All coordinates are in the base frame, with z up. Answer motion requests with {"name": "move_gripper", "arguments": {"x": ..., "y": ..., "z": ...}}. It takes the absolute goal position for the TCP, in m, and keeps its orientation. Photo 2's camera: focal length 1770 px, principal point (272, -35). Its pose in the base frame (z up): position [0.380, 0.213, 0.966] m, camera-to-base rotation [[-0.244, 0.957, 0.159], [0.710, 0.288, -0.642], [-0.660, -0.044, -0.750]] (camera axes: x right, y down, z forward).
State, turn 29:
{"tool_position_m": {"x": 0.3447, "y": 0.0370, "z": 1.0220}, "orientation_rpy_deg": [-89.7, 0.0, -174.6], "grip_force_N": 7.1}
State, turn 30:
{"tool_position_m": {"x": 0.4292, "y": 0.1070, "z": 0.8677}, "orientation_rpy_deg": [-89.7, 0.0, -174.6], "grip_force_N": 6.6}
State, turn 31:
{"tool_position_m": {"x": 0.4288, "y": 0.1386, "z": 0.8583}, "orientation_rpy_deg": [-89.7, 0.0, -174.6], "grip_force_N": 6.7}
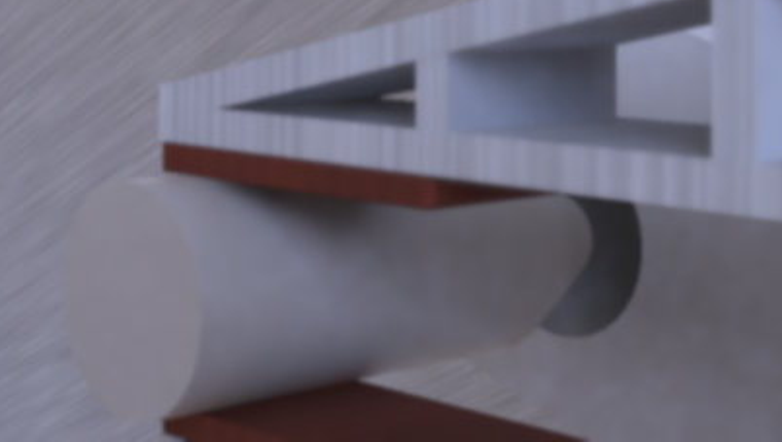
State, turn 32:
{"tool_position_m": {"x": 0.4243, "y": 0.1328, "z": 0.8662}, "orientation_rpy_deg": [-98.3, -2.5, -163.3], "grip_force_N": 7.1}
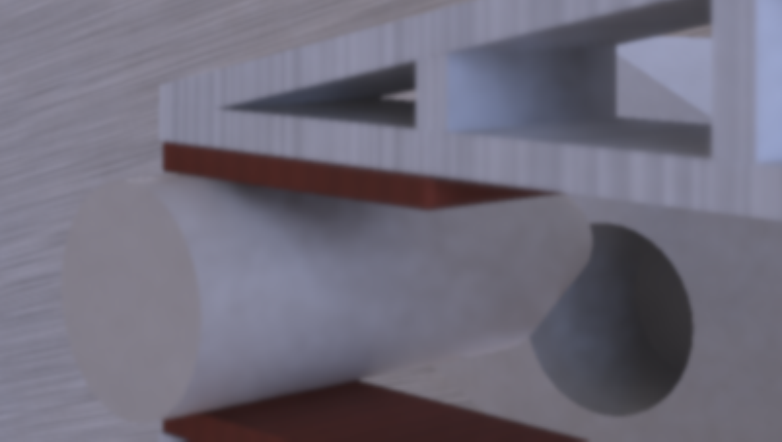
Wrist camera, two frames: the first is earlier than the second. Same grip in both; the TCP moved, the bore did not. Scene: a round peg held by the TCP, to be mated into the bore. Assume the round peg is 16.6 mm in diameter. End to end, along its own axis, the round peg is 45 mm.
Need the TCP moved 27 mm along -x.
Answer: {"name": "move_gripper", "arguments": {"x": 0.3973, "y": 0.1328, "z": 0.8662}}
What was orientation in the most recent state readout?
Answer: [-98.3, -2.5, -163.3]
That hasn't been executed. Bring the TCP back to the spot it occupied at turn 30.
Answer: {"name": "move_gripper", "arguments": {"x": 0.4292, "y": 0.1070, "z": 0.8677}}
